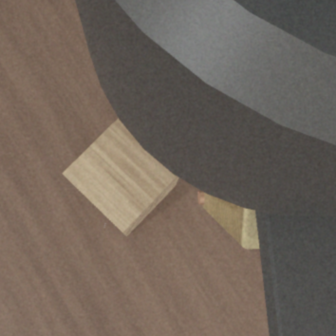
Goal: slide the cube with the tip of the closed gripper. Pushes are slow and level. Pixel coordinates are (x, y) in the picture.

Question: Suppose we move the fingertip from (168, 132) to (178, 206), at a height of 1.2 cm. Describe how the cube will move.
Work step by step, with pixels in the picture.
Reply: In the picture, it goes mostly down.
The center of mass is at (124, 180).
The push's line passes right of the center of mass.
Pushing down, right of the center of mass, turns it clockwise.
Answer: It slides, and turns clockwise by about 25° (seen from above).
